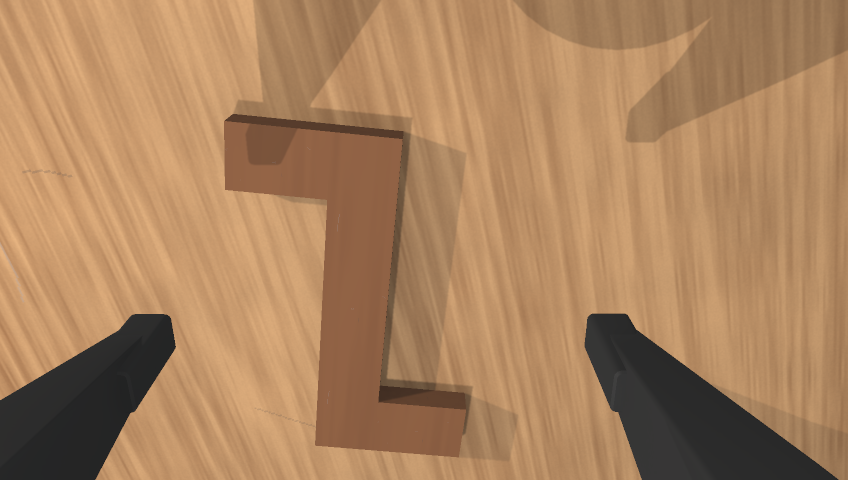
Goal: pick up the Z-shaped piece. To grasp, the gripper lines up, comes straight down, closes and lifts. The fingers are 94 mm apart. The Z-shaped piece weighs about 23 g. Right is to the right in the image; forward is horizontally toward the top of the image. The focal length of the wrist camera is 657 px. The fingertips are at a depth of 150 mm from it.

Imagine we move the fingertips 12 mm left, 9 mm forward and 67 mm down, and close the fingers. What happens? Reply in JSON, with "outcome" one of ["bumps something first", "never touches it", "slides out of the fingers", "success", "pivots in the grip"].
{"outcome": "success"}

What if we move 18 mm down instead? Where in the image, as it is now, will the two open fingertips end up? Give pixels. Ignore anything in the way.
[198, 296] and [569, 295]

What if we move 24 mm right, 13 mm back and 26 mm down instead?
[300, 324] and [645, 323]

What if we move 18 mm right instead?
[253, 331] and [664, 331]
